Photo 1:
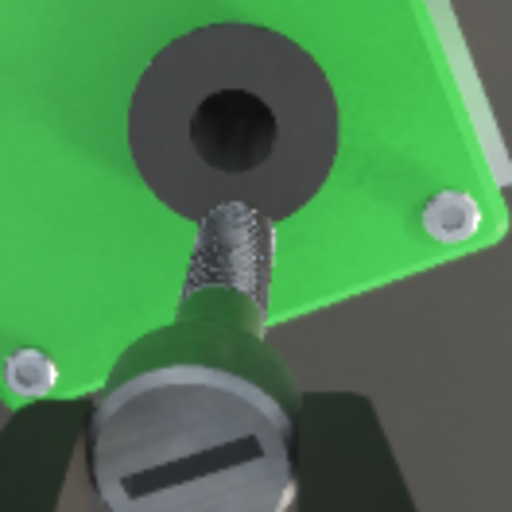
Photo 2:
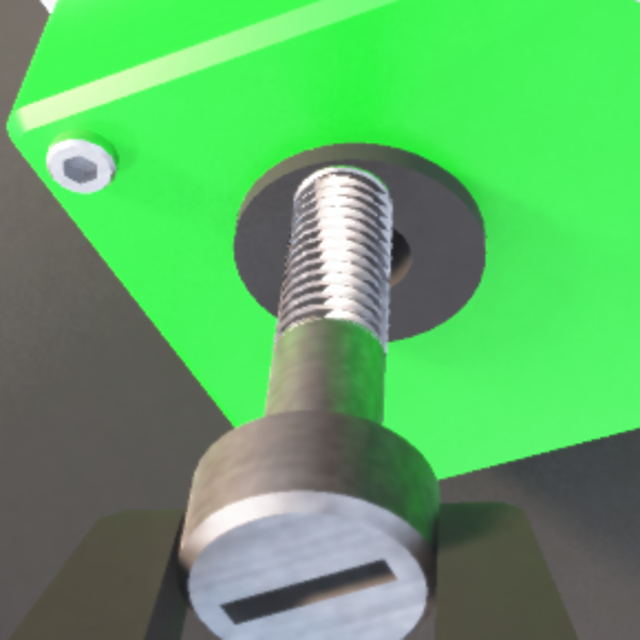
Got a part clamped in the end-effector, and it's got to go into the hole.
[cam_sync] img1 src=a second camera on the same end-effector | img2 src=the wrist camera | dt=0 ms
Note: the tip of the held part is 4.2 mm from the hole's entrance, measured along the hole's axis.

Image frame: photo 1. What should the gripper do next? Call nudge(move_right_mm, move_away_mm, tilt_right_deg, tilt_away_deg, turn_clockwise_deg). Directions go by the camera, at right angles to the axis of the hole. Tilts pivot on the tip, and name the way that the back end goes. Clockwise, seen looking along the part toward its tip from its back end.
nudge(-2.9, -9.2, 0, -4, 0)
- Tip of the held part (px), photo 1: (237, 235)
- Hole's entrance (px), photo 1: (233, 131)
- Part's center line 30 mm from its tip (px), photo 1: (202, 410)
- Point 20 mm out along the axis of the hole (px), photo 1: (213, 198)
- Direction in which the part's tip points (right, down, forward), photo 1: [0.03, -0.33, 0.94]
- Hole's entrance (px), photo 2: (359, 256)
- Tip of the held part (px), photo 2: (343, 204)
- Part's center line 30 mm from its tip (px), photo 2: (316, 499)
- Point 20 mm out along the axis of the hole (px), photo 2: (345, 442)
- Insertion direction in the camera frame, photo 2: [0.00, -0.63, 0.78]
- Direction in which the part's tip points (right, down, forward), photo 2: [-0.01, -0.57, 0.82]
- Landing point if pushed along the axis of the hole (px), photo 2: (346, 169)
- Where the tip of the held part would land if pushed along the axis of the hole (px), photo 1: (240, 220)
